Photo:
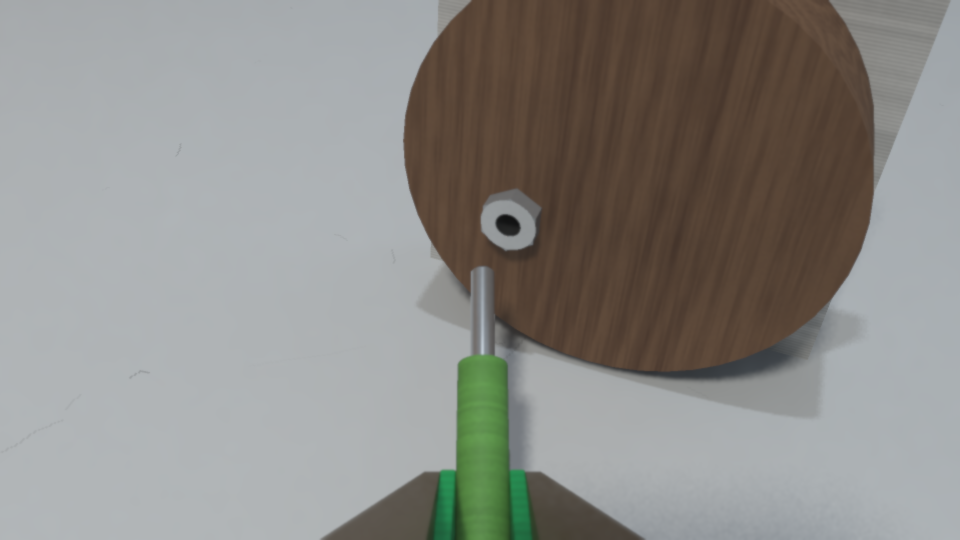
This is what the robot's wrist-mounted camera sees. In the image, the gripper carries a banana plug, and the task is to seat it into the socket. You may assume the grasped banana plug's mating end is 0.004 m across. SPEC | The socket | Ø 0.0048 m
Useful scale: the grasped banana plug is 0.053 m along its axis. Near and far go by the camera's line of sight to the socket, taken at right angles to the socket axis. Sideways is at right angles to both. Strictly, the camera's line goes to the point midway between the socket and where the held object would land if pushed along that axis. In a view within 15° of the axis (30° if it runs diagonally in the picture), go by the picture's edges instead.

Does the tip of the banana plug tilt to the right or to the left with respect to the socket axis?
Left
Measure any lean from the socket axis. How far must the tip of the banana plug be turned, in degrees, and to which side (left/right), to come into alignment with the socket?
25.8 degrees, right
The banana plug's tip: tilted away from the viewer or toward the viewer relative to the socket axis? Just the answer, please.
Toward
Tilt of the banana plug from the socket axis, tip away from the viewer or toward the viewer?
Toward
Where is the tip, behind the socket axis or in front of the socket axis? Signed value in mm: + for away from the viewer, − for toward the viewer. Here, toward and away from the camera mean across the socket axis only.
+3.5
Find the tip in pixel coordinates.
(482, 270)
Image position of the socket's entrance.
(508, 225)
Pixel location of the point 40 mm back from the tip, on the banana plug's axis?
(482, 501)
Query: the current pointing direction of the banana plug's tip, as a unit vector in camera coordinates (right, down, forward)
[0.00, -0.85, 0.53]
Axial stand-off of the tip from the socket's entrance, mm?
9.7 mm
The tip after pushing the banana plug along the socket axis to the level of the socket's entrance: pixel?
(501, 239)
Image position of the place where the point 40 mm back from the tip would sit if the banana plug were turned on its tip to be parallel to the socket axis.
(383, 435)
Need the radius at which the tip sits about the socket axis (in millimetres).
3.5 mm
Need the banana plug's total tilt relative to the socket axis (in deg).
28.6°
